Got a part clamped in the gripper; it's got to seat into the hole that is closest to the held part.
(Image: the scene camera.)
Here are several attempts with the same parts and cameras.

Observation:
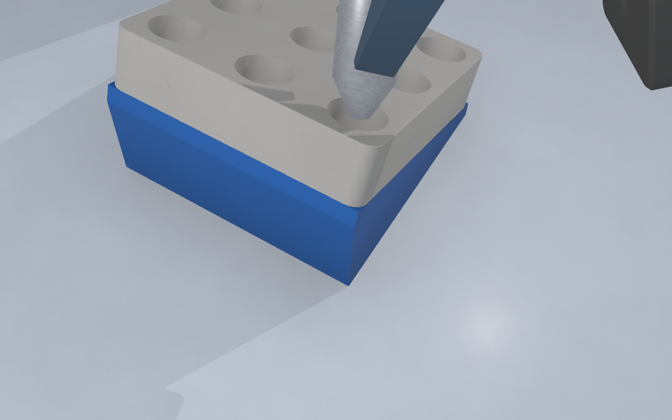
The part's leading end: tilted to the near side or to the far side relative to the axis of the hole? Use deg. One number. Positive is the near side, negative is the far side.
+10.0

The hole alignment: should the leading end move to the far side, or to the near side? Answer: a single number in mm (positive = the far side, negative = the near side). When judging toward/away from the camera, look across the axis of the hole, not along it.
+7.6

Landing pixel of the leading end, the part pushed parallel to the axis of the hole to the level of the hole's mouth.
[357, 123]

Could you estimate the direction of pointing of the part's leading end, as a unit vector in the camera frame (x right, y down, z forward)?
[-0.09, 0.90, 0.43]

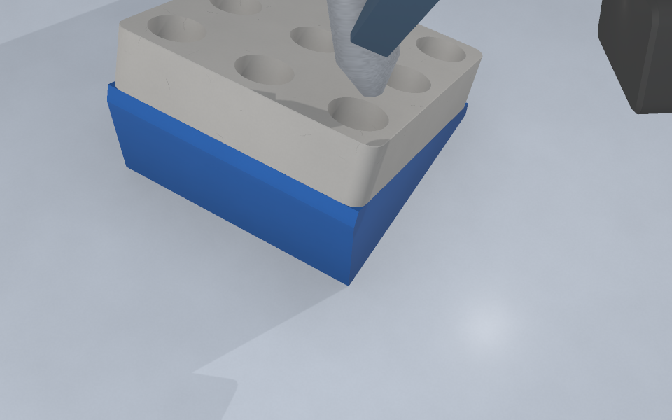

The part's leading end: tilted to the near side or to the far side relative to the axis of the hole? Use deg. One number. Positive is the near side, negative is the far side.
+2.6

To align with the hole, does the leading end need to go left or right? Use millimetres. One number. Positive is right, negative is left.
-3.1

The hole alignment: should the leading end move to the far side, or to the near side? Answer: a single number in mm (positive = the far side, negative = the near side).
+2.1

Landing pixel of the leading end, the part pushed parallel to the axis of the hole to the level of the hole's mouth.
[365, 118]

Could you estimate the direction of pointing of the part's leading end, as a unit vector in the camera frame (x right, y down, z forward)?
[0.14, 0.85, 0.51]

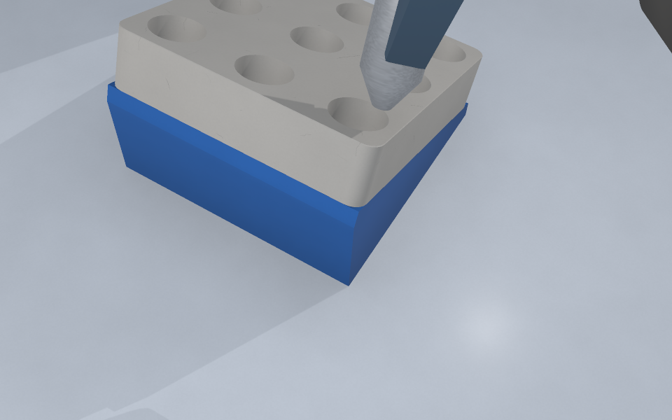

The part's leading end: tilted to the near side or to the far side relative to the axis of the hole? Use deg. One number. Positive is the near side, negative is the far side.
+1.7

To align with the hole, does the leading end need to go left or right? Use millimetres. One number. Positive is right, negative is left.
-7.8

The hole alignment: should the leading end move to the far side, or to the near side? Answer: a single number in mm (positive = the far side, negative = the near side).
+2.4

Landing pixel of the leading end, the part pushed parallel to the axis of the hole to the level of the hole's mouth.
[376, 122]

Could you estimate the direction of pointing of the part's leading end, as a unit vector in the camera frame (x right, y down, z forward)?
[-0.21, 0.80, 0.56]

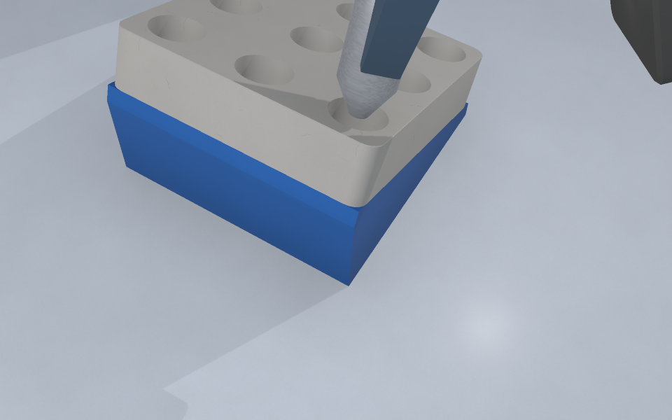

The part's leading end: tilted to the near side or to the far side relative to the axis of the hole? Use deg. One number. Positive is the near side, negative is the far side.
0.0

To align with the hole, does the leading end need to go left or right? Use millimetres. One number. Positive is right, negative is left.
0.0

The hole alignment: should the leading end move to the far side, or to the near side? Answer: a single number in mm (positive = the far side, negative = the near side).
0.0

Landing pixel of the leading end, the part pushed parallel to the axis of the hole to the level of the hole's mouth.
[358, 113]

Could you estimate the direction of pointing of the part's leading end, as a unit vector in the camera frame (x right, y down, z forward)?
[-0.22, 0.78, 0.58]

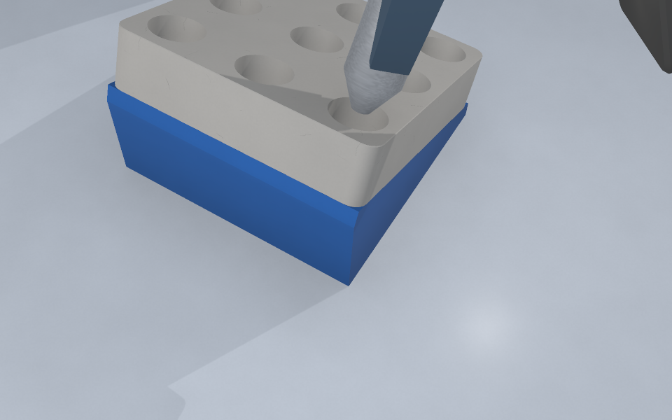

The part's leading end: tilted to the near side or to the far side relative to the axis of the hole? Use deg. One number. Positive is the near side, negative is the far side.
+2.9

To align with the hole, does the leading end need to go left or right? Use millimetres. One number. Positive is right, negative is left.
-0.4

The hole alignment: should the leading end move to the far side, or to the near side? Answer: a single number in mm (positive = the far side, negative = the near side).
-2.1

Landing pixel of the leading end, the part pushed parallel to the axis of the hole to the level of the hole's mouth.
[360, 111]

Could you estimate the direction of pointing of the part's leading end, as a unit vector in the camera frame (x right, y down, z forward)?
[-0.32, 0.78, 0.54]

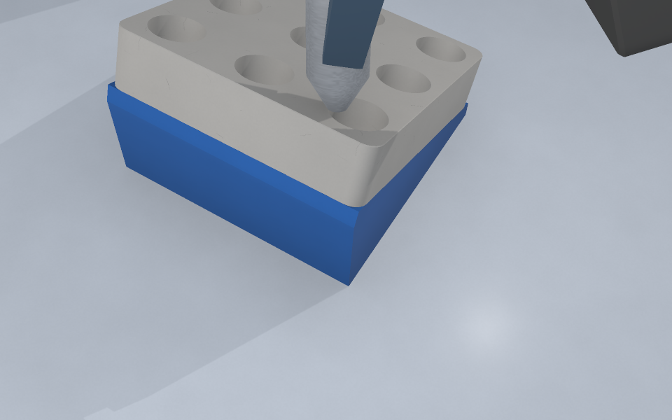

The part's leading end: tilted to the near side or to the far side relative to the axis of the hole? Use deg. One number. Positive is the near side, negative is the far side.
-1.7

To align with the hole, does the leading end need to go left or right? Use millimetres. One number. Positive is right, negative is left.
+8.4

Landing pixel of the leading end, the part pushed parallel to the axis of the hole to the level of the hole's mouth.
[336, 109]

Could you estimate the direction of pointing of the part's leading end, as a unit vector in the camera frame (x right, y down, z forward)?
[-0.02, 0.80, 0.60]
